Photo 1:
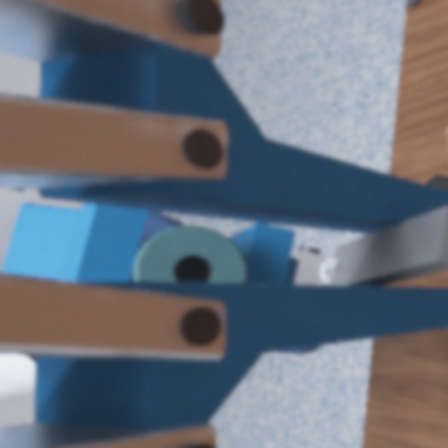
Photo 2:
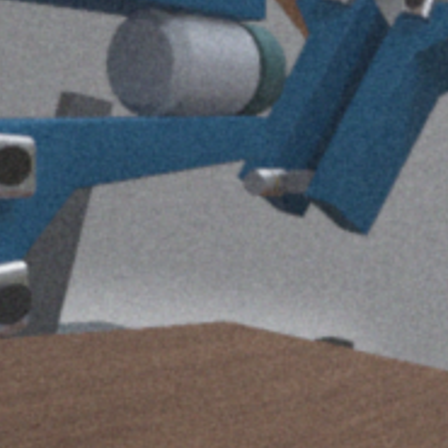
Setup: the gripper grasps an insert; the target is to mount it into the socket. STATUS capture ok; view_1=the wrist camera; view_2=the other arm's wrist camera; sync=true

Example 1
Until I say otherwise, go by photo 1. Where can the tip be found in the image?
(333, 273)
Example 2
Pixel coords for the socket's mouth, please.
(193, 271)
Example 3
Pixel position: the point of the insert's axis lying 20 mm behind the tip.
(377, 259)
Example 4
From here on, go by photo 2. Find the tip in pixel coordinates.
(254, 183)
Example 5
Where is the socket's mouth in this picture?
(249, 70)
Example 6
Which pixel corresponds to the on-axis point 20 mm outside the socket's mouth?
(316, 75)
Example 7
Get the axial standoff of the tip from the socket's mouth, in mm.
6.2
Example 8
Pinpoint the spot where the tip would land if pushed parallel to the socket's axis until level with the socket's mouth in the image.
(231, 186)
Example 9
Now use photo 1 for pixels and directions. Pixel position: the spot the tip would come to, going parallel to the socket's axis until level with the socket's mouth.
(324, 274)
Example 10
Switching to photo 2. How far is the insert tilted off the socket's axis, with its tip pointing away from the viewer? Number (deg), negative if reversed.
-4
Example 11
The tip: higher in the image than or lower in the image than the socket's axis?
lower
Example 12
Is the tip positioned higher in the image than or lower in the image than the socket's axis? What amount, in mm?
20.2 mm lower
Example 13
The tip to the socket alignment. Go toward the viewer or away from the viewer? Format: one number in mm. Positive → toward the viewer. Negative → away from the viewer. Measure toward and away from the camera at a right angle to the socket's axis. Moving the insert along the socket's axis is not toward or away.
4.5
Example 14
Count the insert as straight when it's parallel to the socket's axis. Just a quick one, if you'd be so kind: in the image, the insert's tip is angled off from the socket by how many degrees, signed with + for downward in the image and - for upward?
-3°
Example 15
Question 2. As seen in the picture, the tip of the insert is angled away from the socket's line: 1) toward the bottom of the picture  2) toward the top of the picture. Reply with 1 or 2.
2
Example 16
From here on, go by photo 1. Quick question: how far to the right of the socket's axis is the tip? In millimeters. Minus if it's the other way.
20.7
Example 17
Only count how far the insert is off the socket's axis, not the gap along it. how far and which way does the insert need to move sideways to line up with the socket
20.7 mm left
